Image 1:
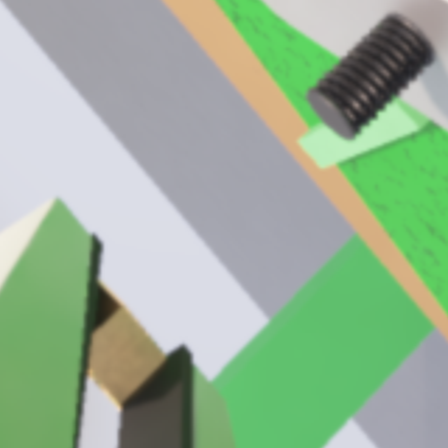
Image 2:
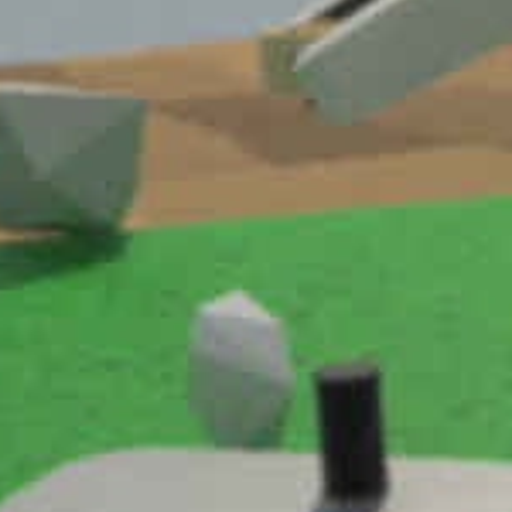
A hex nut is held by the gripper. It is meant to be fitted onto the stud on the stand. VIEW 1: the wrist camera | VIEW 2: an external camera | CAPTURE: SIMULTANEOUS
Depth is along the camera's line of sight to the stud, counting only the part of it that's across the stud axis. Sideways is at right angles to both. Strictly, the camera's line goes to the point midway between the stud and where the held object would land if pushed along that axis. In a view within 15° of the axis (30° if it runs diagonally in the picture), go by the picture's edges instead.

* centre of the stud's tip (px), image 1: [329, 117]
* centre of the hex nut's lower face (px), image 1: [126, 314]
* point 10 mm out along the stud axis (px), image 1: [266, 178]
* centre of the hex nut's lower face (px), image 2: [323, 89]
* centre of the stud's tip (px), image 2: [345, 368]
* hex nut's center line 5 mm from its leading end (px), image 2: [320, 43]
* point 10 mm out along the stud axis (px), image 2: [338, 278]
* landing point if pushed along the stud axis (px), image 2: [346, 368]
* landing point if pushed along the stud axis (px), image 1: [329, 117]
